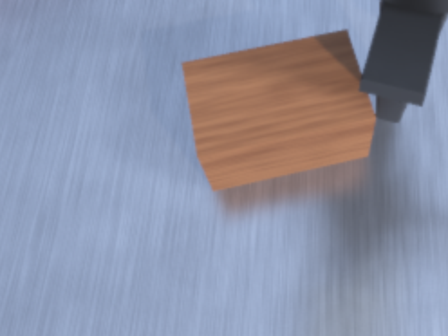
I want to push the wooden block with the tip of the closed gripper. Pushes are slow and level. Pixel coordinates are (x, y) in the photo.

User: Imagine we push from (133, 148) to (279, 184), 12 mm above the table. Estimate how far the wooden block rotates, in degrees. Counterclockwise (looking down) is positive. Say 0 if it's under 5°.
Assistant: 36
